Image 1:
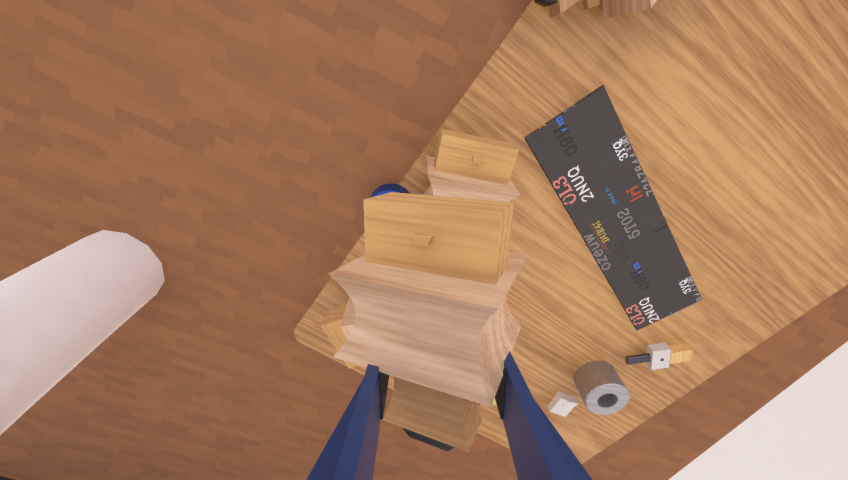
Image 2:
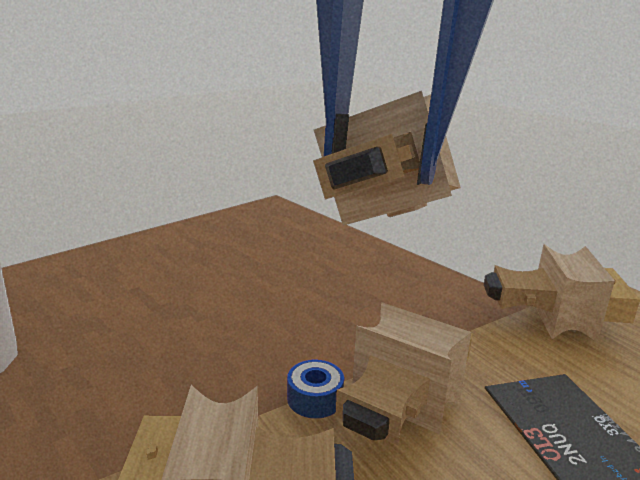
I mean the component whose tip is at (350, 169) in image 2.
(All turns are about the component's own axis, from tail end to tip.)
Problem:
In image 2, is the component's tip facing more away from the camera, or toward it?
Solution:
toward

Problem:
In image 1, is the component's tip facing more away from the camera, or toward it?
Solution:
away

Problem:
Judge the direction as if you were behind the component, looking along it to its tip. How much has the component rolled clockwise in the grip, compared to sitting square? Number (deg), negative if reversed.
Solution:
25
